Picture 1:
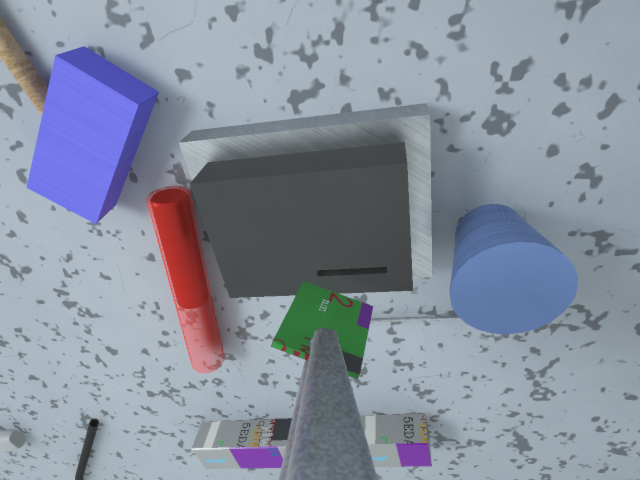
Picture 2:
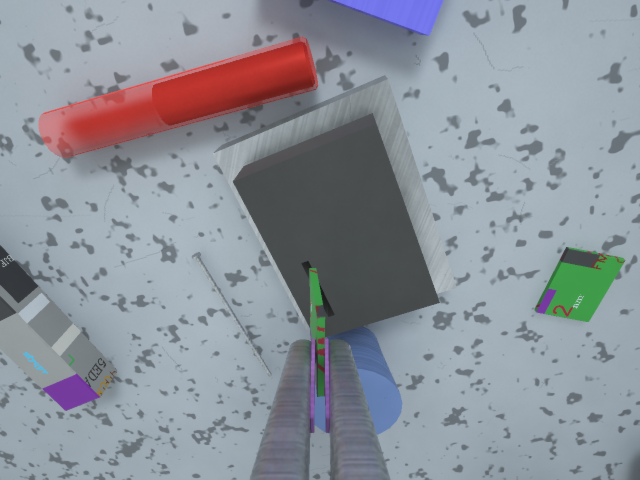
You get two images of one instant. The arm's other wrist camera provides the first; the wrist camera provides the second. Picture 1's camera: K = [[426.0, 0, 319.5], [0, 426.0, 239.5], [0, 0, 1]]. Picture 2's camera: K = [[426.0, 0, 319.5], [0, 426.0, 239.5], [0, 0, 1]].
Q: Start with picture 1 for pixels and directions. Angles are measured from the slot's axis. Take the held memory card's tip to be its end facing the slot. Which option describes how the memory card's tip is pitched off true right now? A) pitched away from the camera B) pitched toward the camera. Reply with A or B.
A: A

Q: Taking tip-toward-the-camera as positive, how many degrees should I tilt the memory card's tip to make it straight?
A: 9 degrees

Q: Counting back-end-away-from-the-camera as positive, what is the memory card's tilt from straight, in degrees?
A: -9 degrees

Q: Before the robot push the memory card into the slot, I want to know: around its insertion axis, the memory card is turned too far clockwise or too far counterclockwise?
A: Too far clockwise

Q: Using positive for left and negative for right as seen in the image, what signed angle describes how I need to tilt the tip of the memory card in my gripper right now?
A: 6°

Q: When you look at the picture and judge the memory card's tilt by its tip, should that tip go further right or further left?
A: The tip should go further left.

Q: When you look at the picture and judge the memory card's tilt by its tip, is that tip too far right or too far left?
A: The tip is too far right.

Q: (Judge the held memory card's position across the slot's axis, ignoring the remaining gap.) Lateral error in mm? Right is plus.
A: -3.8 mm

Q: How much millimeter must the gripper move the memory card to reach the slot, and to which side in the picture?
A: 3.8 mm to the right
